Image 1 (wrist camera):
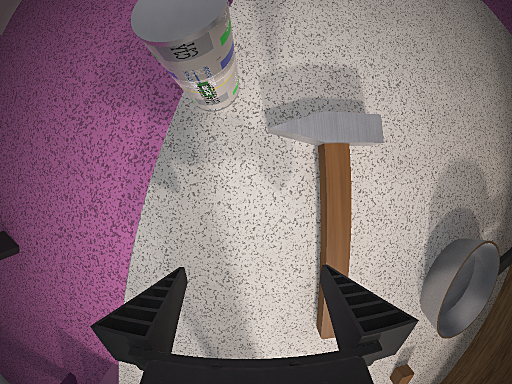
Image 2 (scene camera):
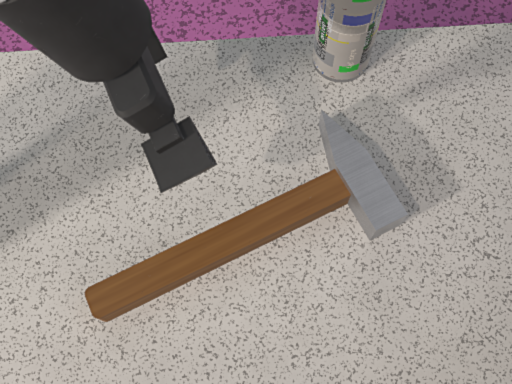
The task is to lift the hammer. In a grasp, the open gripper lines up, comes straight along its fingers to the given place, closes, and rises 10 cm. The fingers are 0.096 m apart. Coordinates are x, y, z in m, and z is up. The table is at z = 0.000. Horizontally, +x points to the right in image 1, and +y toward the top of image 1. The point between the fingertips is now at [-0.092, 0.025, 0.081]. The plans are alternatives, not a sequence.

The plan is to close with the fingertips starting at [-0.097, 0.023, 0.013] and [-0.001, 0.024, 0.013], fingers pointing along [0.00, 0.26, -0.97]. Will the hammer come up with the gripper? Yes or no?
No

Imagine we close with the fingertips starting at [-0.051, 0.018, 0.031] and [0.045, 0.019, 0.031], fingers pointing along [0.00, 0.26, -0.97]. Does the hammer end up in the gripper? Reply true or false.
false
